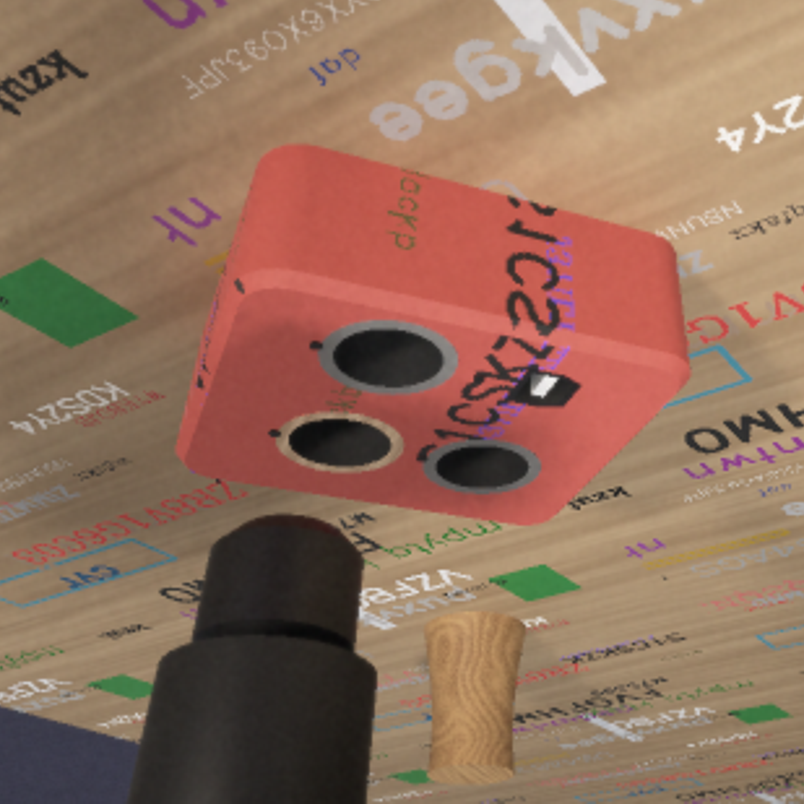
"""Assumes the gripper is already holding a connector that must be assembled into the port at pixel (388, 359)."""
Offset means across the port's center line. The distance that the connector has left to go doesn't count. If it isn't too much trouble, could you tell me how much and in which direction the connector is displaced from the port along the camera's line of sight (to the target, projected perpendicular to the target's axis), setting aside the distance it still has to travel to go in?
26 mm toward the camera
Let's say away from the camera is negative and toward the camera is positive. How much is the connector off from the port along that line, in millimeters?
+26 mm
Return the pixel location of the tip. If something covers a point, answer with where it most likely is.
[291, 537]
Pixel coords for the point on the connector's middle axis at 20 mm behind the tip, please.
[259, 740]
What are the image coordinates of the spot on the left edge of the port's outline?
[333, 354]
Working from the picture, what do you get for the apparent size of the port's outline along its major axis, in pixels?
110 px
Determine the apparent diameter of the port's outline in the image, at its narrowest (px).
58 px
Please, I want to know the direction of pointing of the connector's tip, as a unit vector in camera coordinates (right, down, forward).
[-0.02, -0.73, 0.68]
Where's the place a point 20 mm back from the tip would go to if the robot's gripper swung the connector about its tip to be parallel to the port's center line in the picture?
[260, 742]
